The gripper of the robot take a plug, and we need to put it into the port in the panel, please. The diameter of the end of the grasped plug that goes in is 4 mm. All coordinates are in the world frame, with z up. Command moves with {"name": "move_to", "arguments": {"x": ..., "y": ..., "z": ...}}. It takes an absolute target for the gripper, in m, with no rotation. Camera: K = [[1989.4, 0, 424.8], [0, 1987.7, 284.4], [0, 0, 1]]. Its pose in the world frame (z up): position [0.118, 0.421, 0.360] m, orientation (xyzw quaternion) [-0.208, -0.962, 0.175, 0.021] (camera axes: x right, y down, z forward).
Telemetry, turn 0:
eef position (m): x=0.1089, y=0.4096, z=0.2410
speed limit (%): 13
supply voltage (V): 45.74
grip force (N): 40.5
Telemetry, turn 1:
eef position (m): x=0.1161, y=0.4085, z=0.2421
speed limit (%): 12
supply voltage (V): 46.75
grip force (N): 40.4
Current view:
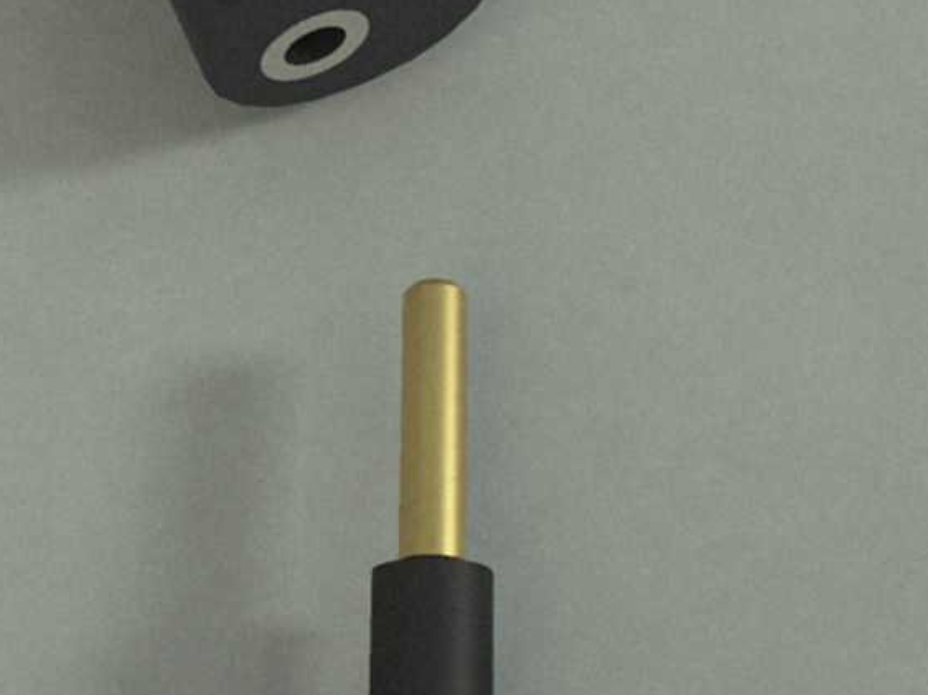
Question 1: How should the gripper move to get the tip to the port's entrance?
{"name": "move_to", "arguments": {"x": 0.1167, "y": 0.3912, "z": 0.2445}}
